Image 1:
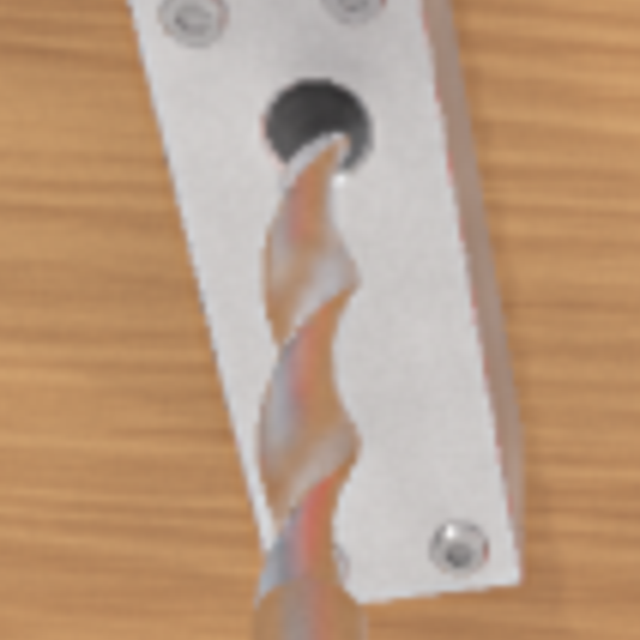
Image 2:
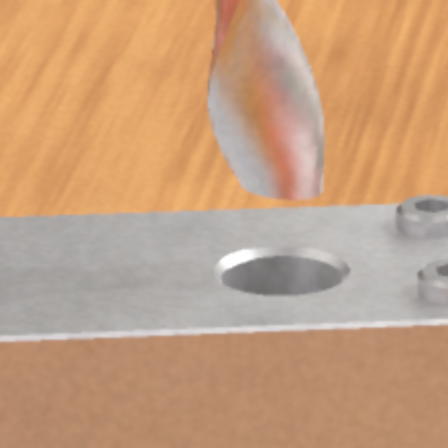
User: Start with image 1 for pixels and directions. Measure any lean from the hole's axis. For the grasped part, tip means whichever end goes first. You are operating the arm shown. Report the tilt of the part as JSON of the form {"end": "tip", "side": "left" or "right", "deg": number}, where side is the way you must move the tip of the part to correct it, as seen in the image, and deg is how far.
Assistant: {"end": "tip", "side": "right", "deg": 4}

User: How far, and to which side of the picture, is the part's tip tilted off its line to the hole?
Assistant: 4° to the left

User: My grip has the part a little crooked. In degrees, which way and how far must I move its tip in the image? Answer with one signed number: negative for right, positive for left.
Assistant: -4°

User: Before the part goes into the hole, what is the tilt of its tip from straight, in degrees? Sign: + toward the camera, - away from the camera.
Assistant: +10°

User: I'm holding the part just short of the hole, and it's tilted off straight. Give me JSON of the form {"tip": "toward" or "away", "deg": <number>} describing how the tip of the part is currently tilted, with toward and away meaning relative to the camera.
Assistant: {"tip": "toward", "deg": 10}
